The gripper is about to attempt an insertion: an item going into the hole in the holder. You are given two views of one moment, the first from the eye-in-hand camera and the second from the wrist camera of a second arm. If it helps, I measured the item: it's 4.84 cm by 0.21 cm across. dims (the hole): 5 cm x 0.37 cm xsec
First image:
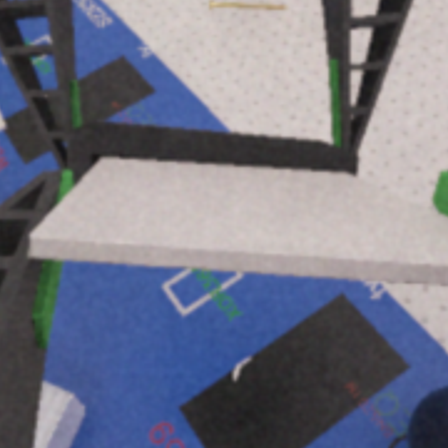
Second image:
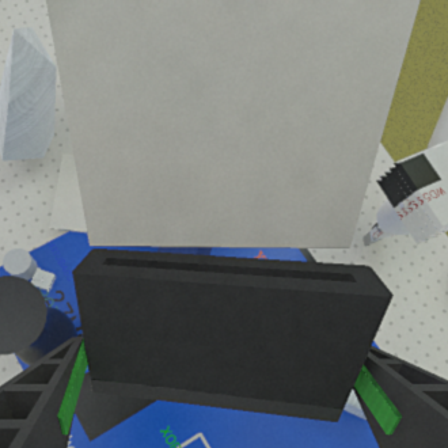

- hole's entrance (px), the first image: (210, 173)
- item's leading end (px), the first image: (223, 170)
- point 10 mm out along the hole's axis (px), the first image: (211, 180)
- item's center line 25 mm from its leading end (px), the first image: (239, 190)
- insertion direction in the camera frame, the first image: [0.07, -0.10, 0.99]
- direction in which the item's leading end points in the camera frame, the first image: [0.02, -0.09, 1.00]
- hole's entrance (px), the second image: (223, 269)
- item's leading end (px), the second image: (212, 245)
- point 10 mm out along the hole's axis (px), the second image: (228, 219)
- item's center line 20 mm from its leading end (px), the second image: (217, 124)
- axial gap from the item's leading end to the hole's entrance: 5 mm
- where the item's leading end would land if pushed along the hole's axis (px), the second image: (210, 271)
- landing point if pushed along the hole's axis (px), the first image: (222, 167)
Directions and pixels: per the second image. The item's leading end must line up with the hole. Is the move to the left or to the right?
right
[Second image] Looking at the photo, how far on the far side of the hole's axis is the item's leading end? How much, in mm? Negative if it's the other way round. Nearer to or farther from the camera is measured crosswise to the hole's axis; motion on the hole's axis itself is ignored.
-2
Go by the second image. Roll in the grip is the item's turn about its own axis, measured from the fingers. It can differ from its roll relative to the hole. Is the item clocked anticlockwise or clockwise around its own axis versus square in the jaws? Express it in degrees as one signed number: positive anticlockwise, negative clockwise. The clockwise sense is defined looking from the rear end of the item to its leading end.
-3.8
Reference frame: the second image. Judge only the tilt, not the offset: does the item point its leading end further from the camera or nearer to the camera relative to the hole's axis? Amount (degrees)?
0.9° further
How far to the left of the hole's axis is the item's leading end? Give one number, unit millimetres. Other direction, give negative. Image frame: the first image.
-3
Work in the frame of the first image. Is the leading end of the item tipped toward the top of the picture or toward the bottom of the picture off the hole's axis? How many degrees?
0.7° down
